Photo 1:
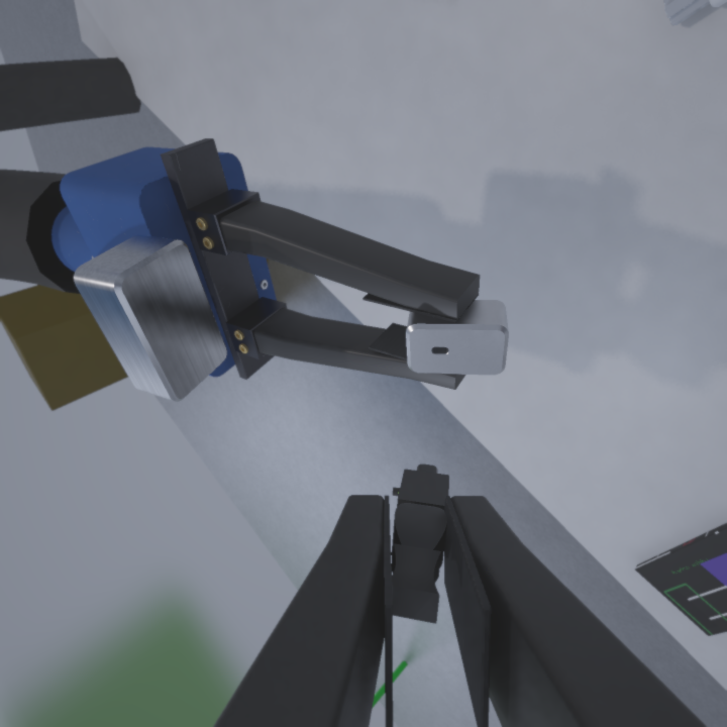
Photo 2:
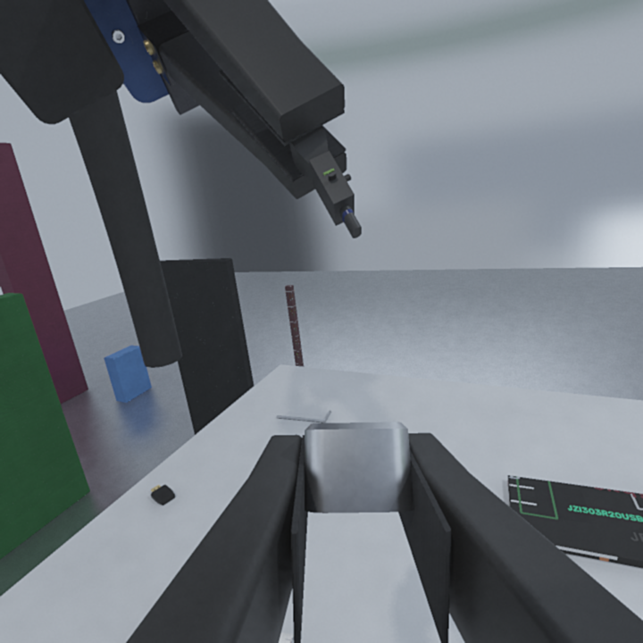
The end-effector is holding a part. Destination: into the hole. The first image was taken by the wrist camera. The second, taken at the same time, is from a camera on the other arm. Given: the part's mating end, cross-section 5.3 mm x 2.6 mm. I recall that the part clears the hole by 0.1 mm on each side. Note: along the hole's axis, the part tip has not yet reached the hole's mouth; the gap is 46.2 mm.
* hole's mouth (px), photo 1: (440, 350)
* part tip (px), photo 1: (427, 468)
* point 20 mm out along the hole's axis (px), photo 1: (437, 391)
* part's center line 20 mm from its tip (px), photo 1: (422, 511)
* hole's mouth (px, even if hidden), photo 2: (350, 424)
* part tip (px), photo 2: (357, 233)
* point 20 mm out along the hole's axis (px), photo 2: (347, 336)
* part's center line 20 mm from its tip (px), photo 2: (322, 171)
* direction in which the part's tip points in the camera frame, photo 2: [0.43, 0.86, -0.27]
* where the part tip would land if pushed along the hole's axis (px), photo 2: (365, 424)
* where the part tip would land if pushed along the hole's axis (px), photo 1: (436, 358)
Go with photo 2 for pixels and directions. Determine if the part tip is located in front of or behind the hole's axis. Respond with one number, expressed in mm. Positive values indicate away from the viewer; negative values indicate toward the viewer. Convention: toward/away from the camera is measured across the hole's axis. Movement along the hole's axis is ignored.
-1.1
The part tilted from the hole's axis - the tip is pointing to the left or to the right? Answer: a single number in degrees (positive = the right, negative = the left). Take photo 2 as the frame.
25
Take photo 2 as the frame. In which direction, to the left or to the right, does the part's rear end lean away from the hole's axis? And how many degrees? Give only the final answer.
25° left
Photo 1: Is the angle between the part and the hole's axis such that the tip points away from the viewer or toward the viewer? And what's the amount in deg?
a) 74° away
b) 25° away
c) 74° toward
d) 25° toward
b
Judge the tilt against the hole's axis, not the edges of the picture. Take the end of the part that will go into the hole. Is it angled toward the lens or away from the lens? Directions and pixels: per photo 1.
Away from the lens
